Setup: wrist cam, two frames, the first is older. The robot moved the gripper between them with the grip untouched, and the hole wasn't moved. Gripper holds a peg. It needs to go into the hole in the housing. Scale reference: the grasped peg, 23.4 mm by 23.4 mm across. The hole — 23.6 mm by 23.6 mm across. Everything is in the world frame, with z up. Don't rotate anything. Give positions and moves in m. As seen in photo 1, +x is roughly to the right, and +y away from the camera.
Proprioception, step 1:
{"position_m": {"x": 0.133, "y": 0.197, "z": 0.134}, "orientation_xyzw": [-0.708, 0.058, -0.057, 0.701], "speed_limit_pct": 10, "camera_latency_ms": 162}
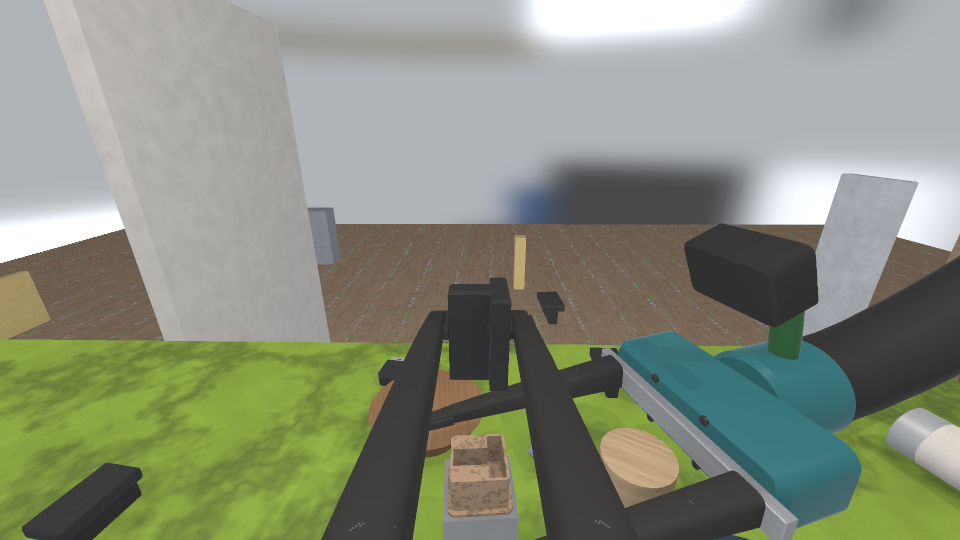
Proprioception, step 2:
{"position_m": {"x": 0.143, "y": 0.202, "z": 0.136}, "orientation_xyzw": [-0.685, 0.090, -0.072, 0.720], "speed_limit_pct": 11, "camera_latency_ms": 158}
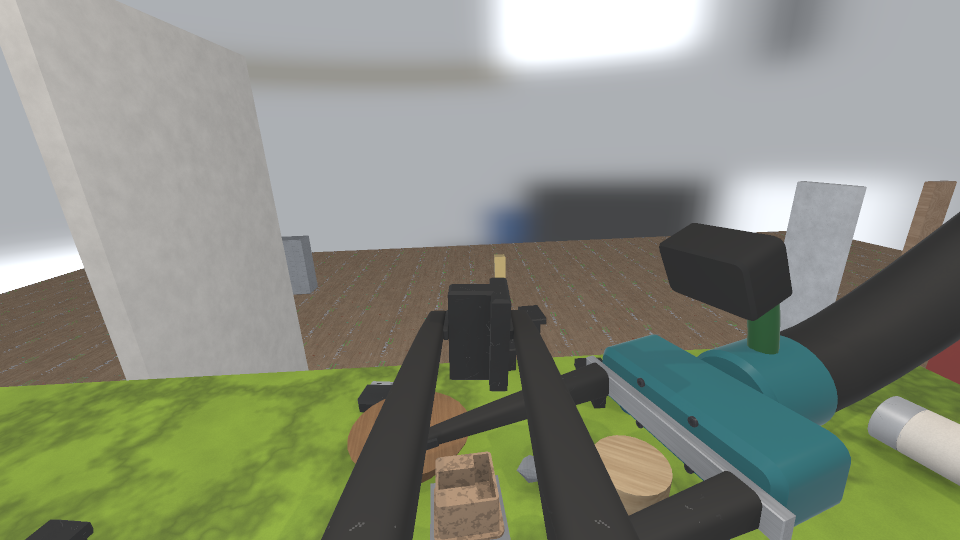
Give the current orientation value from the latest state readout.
[-0.685, 0.090, -0.072, 0.720]
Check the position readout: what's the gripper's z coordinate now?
0.136
